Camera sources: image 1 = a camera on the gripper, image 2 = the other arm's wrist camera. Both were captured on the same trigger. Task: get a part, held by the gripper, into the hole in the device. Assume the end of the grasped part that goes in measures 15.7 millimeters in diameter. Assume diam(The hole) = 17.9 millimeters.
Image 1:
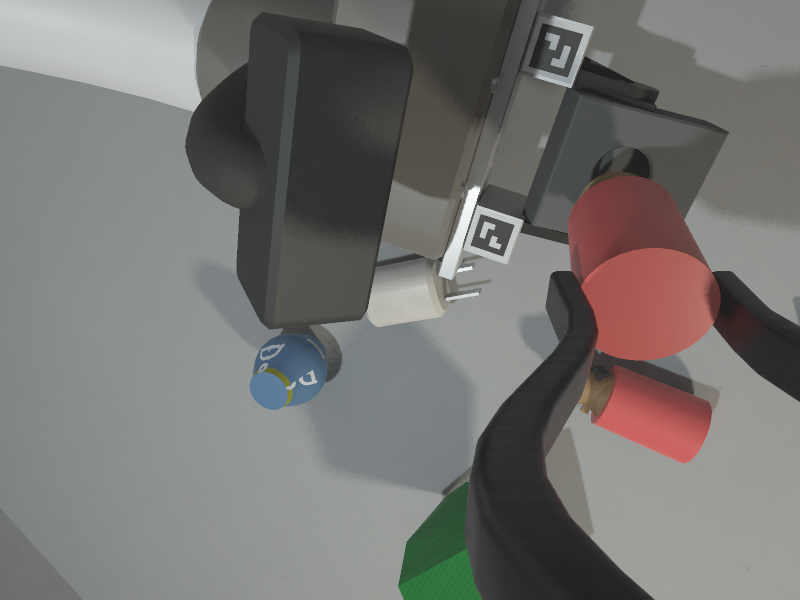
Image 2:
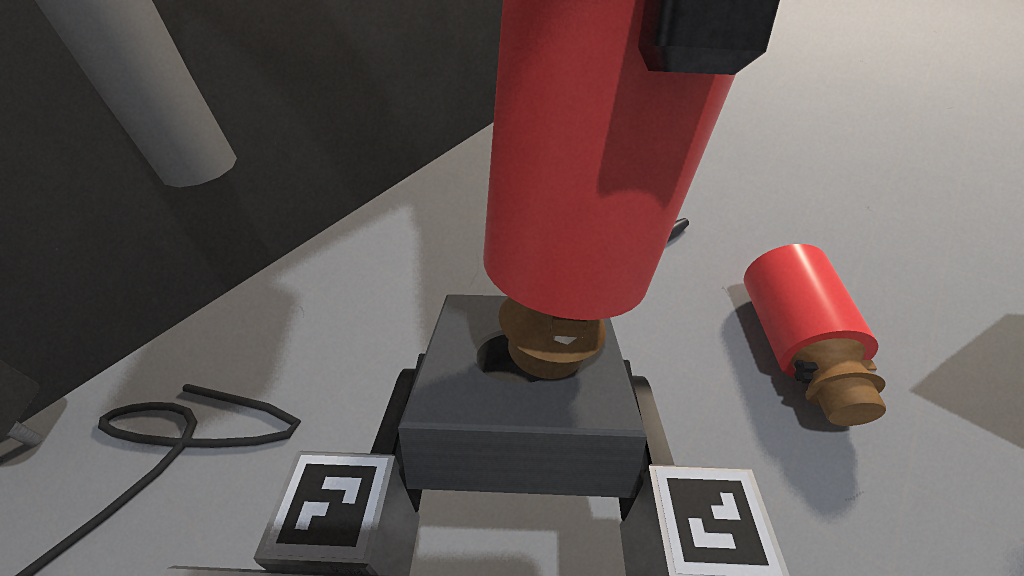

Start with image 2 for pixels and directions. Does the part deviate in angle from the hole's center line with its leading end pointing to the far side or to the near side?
Far side

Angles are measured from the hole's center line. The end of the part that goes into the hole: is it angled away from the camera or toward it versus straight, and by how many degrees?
Away from the camera, 9°

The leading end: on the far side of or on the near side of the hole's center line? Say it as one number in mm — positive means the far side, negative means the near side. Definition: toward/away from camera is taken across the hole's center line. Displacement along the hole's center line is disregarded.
-1.1

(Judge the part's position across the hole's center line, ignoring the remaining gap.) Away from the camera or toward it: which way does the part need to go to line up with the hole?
away

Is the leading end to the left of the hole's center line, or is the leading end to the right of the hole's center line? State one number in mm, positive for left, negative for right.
-5.5

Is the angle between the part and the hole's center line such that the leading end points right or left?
Left

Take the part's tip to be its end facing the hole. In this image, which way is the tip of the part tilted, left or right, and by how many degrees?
Left, 7 degrees

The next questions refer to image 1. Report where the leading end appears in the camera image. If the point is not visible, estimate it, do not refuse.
(612, 193)

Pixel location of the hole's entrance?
(621, 176)

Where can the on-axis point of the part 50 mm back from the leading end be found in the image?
(636, 277)

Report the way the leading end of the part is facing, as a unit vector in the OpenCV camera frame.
[0.18, -0.56, 0.81]

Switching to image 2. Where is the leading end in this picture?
(545, 351)

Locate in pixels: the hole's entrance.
(518, 353)

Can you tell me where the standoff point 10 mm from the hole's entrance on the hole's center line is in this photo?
(519, 312)

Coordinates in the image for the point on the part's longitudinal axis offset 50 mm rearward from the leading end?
(604, 95)

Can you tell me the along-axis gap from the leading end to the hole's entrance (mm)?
1.7 mm

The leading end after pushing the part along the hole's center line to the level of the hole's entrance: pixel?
(544, 357)

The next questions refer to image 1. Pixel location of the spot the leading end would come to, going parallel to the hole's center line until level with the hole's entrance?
(610, 192)
